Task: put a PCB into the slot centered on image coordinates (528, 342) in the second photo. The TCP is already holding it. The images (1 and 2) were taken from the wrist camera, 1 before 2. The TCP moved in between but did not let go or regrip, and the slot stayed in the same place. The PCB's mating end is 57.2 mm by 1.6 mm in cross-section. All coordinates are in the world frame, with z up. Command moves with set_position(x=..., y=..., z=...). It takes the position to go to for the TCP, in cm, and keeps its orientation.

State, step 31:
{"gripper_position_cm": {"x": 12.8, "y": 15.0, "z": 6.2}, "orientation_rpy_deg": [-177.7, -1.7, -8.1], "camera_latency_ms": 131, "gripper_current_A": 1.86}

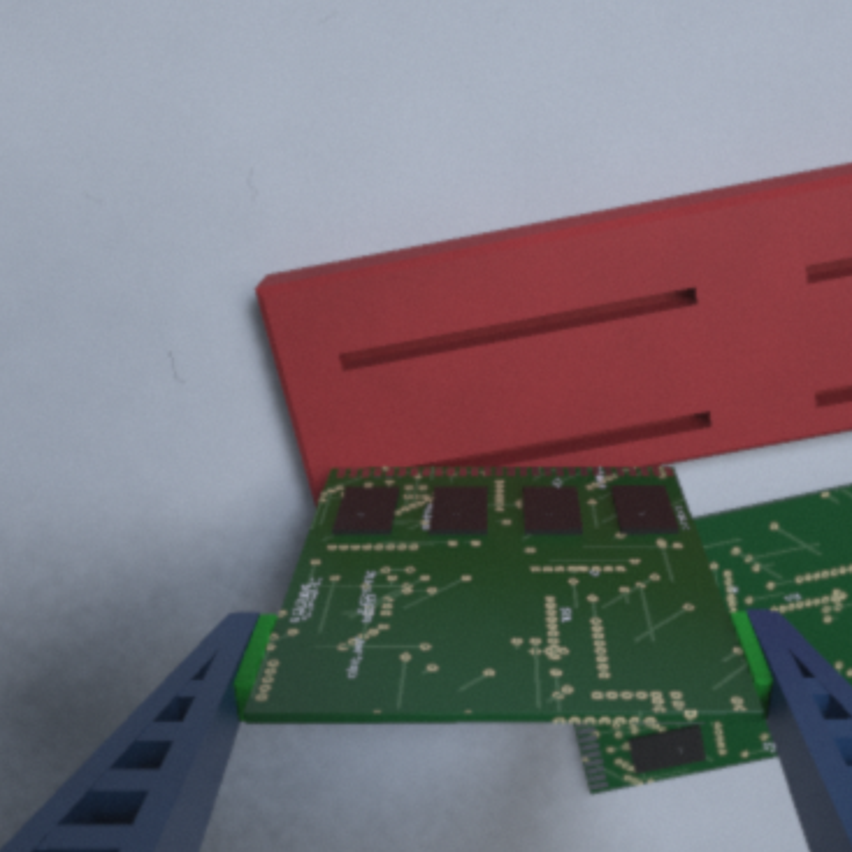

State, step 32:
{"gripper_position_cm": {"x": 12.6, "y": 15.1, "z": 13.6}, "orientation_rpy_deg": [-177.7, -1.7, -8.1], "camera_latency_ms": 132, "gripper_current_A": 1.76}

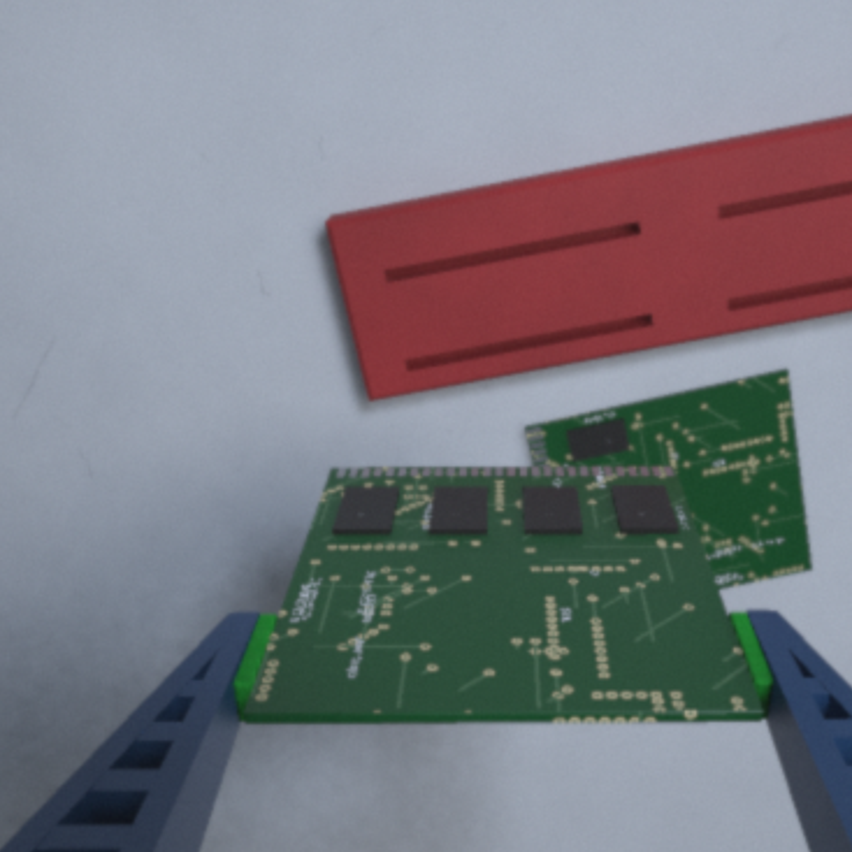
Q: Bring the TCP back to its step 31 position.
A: set_position(x=12.8, y=15.0, z=6.2)
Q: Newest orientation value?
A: [-177.7, -1.7, -8.1]
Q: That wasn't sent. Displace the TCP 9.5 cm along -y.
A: set_position(x=12.6, y=5.6, z=13.6)
